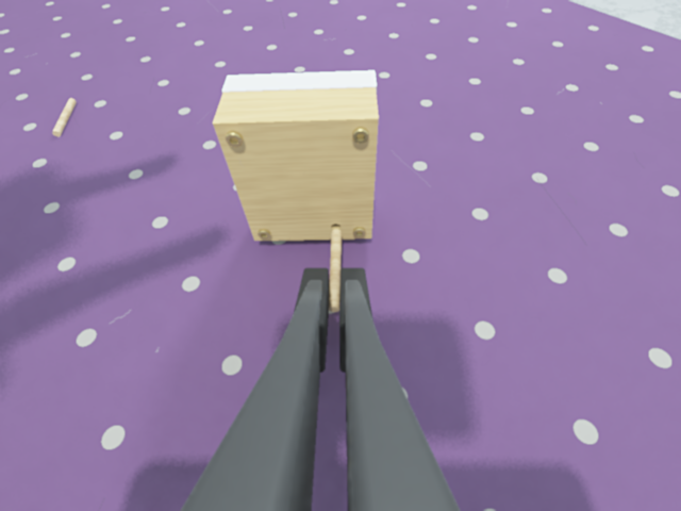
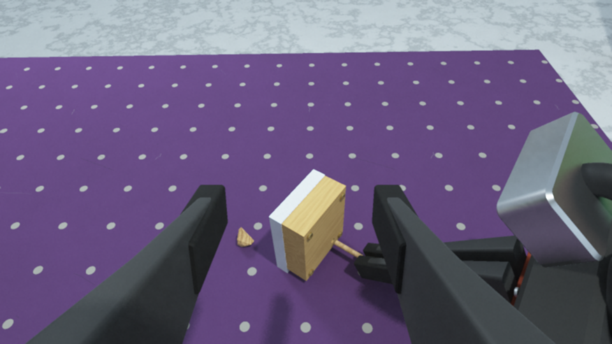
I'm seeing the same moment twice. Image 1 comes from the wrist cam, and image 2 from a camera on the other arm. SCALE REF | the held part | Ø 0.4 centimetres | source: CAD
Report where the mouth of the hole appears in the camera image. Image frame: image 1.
(335, 226)
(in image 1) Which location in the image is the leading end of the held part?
(336, 232)
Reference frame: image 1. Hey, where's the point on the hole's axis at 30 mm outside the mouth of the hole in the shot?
(335, 287)
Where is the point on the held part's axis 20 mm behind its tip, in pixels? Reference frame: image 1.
(335, 271)
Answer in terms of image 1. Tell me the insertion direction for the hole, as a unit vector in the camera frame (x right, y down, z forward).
[0.00, -0.81, 0.59]
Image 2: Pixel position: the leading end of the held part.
(335, 242)
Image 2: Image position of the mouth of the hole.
(332, 240)
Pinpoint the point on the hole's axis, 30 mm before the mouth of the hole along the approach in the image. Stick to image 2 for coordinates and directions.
(366, 259)
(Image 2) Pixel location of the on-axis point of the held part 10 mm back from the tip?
(346, 248)
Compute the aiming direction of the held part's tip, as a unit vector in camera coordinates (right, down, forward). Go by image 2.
[-0.81, -0.41, 0.43]
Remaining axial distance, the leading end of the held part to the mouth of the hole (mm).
3 mm
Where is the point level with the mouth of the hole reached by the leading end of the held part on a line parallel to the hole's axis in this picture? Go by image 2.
(333, 240)
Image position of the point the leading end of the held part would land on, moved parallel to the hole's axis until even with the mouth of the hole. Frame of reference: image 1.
(336, 227)
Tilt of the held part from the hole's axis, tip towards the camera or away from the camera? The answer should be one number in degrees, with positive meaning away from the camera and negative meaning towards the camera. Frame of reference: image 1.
0
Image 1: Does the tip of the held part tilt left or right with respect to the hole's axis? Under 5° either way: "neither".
neither
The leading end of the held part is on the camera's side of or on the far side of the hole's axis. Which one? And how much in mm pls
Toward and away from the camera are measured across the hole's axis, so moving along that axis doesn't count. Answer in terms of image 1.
0 mm
